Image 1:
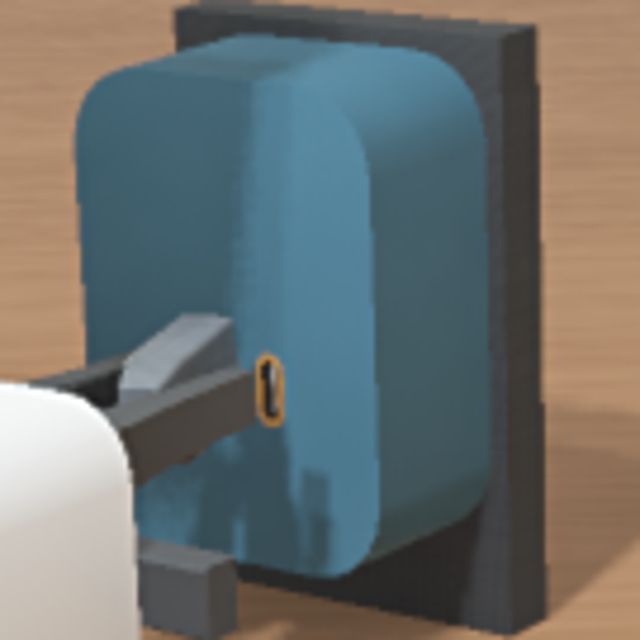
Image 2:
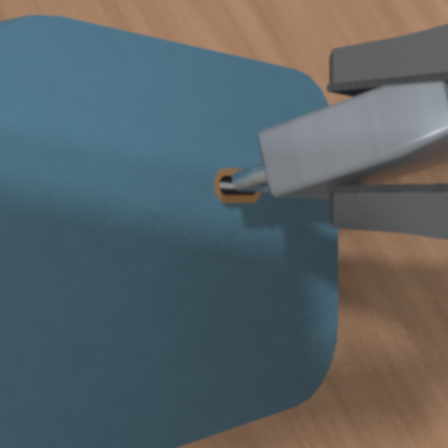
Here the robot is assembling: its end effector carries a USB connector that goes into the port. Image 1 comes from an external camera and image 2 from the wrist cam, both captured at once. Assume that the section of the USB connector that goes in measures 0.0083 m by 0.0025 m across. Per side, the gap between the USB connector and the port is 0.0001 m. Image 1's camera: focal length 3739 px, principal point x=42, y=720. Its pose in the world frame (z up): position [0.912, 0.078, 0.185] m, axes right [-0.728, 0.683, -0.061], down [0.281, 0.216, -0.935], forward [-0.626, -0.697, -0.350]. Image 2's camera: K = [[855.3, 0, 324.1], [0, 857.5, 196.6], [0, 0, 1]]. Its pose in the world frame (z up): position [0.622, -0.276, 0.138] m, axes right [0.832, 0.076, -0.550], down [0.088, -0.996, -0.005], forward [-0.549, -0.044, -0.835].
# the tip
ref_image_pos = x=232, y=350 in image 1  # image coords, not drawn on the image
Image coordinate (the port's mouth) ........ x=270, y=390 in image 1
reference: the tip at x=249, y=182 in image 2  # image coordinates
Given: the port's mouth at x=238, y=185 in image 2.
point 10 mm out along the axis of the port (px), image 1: x=226, y=407
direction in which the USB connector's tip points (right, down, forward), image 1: [0.44, -0.41, 0.80]
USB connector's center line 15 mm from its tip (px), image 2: x=347, y=149
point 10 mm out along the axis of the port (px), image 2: x=295, y=184
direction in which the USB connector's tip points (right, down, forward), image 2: [-0.84, 0.26, 0.47]
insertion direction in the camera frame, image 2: [-0.83, 0.01, 0.55]
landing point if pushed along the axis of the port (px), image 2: x=201, y=183
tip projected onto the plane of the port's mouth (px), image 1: x=268, y=336

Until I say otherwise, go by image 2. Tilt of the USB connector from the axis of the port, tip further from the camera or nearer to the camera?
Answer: nearer

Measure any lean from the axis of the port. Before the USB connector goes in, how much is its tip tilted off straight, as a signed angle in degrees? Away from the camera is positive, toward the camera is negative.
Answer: -5°

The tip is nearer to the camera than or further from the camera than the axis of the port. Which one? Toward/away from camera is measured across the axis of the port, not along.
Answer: nearer

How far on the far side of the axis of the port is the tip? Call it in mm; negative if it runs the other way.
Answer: -7.9

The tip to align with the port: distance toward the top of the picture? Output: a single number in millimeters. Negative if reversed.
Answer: -0.4

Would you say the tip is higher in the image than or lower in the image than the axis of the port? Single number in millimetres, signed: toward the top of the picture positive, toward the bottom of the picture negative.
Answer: 0.4

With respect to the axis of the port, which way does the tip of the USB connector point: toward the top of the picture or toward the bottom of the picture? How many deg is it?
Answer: down, 15 deg

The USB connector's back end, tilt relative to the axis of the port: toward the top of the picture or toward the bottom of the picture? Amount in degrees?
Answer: up, 15 deg
